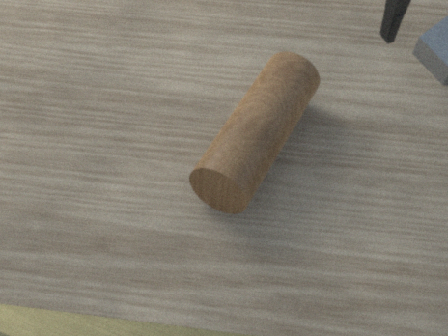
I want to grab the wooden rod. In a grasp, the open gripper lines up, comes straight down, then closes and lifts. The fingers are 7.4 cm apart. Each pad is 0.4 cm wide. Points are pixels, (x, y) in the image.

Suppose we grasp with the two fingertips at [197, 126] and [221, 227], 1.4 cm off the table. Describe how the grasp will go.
It slips out as the fingers close.
